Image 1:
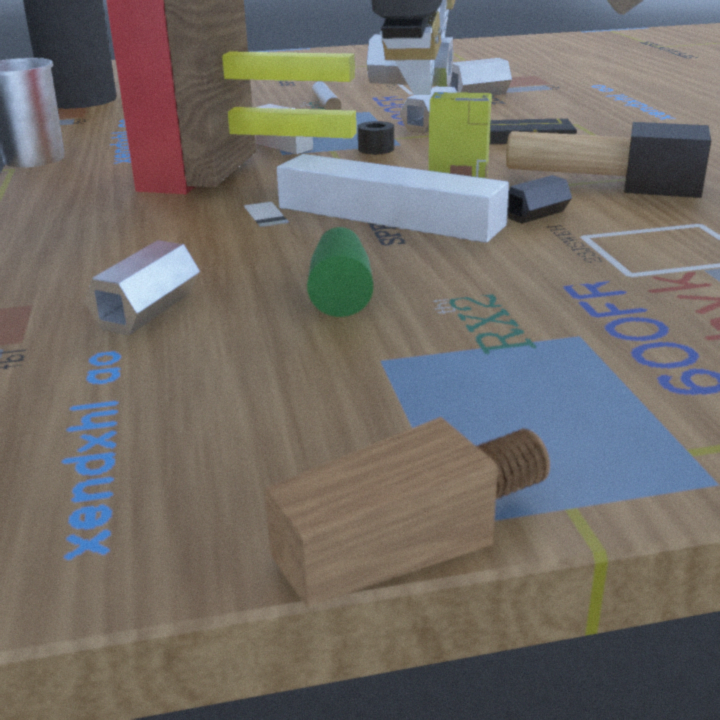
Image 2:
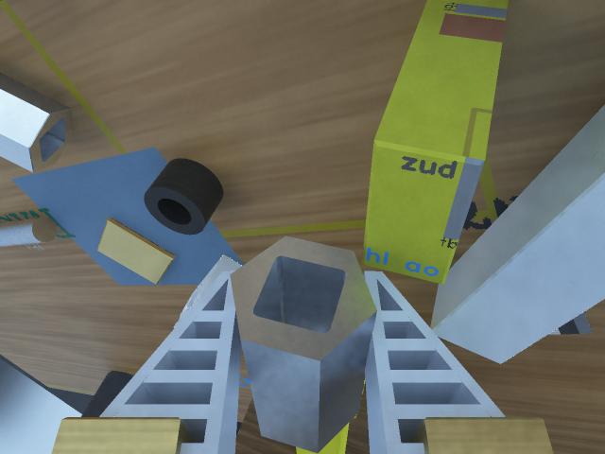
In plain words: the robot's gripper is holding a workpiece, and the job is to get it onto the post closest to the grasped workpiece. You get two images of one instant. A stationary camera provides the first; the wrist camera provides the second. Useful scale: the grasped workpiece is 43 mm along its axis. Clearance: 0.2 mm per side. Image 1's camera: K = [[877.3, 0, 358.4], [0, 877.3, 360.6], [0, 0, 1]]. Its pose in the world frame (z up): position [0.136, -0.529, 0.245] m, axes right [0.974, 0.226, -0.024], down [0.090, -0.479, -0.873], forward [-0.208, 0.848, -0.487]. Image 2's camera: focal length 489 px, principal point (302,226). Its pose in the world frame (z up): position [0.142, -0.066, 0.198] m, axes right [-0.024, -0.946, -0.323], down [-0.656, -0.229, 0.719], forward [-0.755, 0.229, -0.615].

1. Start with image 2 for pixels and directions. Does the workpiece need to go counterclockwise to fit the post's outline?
No
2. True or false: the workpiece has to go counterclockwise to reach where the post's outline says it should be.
False.
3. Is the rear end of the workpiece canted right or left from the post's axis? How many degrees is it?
0 degrees
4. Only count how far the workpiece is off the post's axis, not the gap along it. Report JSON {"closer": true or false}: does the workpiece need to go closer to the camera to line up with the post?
{"closer": false}
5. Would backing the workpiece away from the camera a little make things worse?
No
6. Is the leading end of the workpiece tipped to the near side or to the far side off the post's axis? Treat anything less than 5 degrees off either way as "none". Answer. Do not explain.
none
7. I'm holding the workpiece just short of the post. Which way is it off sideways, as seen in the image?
Left.
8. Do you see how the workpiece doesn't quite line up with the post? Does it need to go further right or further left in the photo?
It needs to go further right.
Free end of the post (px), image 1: (352,67)
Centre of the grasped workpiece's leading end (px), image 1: (371,58)
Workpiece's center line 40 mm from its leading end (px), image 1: (445,62)
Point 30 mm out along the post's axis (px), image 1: (406,68)
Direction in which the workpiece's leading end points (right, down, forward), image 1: [-0.97, -0.11, 0.20]
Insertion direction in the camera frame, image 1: [-0.97, -0.09, 0.21]
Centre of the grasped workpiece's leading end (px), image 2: (304,397)
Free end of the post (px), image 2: (323,401)
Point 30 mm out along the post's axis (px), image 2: (325,345)
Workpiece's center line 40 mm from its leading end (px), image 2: (301,300)
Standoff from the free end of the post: 10 mm
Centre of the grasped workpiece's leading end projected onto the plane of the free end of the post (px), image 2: (305,412)
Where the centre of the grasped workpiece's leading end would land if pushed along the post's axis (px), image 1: (353,58)
